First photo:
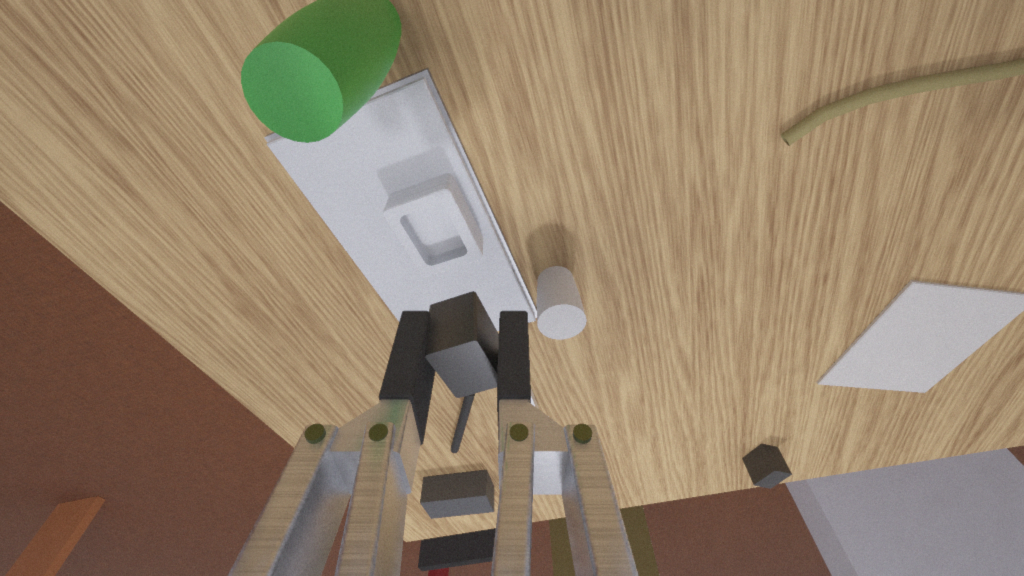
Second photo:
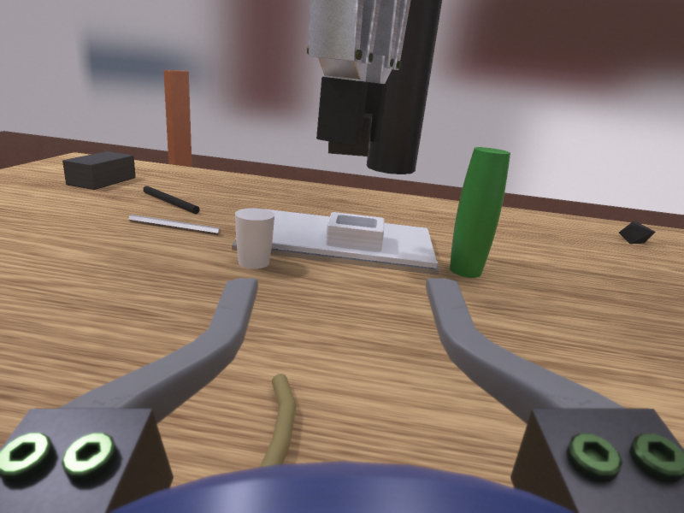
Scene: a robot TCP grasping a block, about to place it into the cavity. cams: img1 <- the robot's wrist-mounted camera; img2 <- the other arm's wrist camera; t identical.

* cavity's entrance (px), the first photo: (434, 236)
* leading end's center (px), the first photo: (465, 321)
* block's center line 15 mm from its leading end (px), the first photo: (465, 354)
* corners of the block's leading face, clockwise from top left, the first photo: (428, 305), (475, 290), (500, 335), (457, 348)
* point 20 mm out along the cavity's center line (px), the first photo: (428, 265)
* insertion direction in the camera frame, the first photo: [-0.02, -0.64, 0.76]
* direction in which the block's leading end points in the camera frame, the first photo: [-0.08, -0.65, 0.75]
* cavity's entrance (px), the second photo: (356, 221)
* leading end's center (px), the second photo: (349, 152)
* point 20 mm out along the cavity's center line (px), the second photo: (360, 191)
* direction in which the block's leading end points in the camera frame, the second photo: [-0.06, 0.90, 0.43]
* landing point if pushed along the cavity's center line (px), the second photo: (341, 225)
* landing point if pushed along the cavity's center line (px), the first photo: (471, 243)
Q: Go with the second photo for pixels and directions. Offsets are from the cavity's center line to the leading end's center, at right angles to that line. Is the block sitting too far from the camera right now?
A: No
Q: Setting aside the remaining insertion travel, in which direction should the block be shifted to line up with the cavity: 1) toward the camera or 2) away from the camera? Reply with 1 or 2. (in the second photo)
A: 2
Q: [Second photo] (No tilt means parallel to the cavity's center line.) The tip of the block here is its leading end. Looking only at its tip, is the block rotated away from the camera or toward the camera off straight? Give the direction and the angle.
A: Away from the camera, 3°
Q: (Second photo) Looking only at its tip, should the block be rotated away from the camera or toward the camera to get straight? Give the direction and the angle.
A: Toward the camera, 3°
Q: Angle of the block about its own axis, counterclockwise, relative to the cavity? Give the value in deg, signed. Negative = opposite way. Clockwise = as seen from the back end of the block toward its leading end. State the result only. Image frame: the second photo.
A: -1
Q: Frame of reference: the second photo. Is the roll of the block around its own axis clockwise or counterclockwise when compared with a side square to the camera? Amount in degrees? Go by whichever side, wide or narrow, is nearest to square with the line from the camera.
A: clockwise, 4°
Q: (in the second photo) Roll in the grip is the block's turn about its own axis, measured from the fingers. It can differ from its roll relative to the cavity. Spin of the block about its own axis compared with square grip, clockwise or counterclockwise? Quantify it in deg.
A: counterclockwise, 19°
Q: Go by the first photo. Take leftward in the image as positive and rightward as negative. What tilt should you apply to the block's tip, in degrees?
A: -3°
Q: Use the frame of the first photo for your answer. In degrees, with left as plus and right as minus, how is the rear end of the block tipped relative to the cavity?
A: -3°
